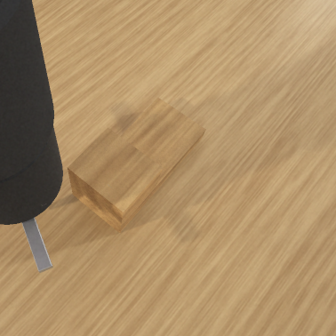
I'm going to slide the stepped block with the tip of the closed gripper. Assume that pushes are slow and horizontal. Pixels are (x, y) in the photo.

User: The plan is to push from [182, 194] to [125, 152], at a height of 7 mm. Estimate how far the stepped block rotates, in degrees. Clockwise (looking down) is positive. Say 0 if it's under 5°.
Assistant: -25
